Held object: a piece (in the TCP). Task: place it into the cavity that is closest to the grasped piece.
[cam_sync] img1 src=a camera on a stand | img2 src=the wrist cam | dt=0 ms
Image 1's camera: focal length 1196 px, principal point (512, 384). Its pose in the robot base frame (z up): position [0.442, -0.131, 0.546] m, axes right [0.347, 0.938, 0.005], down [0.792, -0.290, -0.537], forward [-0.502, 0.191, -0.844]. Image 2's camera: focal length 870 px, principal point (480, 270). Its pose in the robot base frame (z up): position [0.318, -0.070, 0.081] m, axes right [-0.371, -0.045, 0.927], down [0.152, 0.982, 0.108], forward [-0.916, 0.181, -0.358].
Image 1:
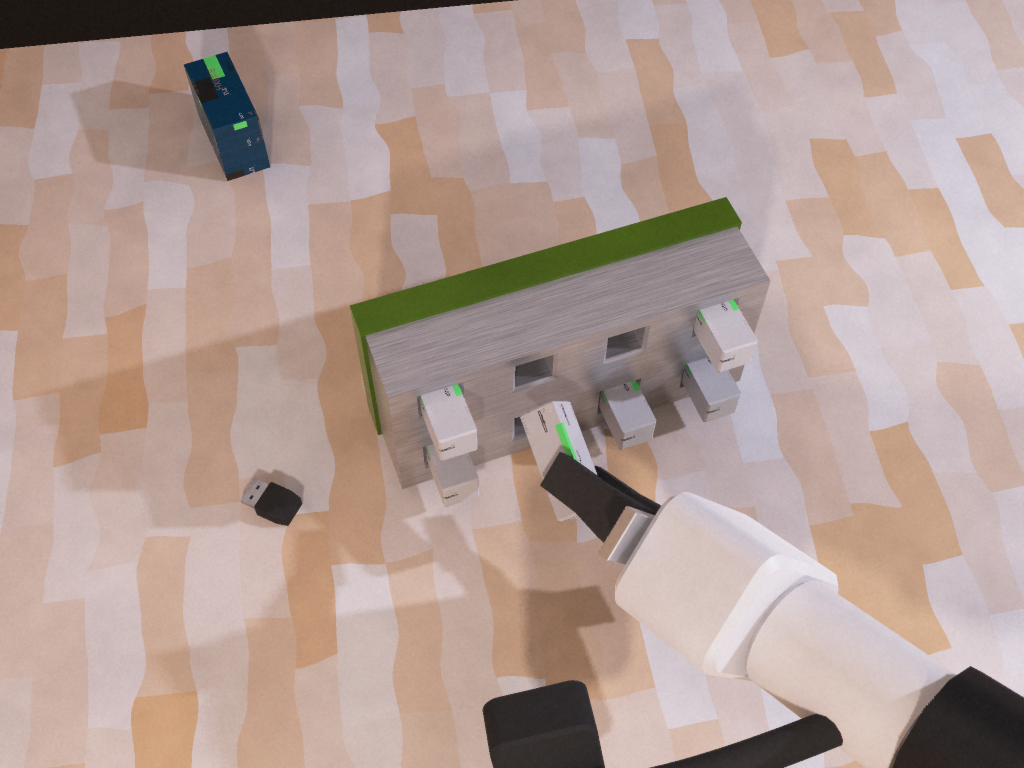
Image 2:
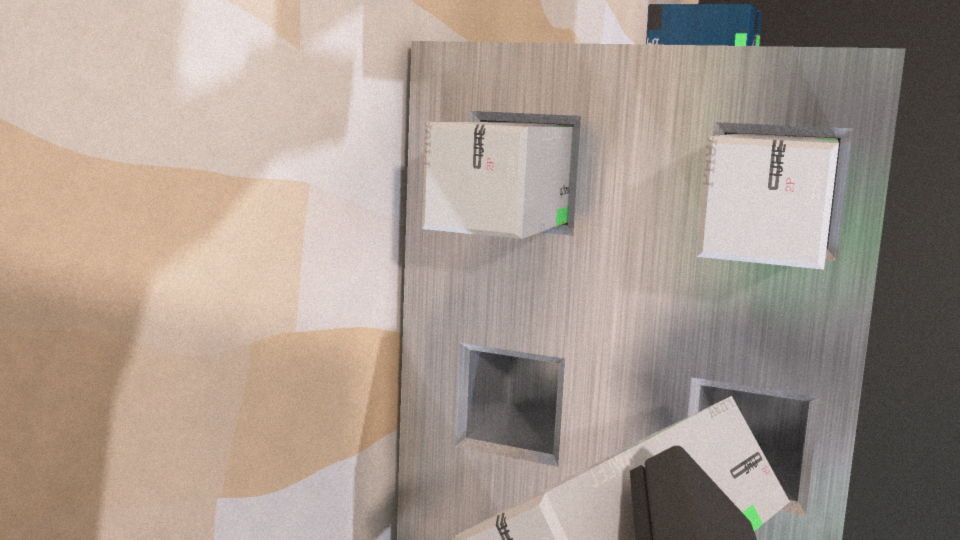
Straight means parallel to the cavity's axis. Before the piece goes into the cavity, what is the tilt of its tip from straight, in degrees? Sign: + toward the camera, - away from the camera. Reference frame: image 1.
+18°

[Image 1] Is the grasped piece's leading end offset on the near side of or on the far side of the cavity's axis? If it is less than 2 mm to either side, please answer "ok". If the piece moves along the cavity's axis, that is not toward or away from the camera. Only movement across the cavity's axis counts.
far side
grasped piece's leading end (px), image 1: (544, 407)
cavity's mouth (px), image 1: (535, 373)
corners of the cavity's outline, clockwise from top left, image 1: (516, 367), (555, 356), (553, 378), (516, 390)
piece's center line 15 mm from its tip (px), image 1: (555, 437)
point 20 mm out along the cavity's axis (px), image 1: (550, 407)
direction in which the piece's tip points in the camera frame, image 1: [-0.33, -0.92, 0.20]
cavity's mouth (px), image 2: (747, 445)
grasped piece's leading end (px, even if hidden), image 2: (717, 465)
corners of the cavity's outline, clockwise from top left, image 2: (699, 387), (809, 404), (797, 505), (690, 484)
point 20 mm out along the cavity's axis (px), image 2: (736, 487)
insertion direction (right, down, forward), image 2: [0.37, -0.15, 0.92]
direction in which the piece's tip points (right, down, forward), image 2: [0.65, -0.12, 0.75]
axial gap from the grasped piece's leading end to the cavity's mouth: 17 mm
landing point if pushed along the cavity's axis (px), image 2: (728, 432)
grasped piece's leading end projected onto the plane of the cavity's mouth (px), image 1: (531, 378)
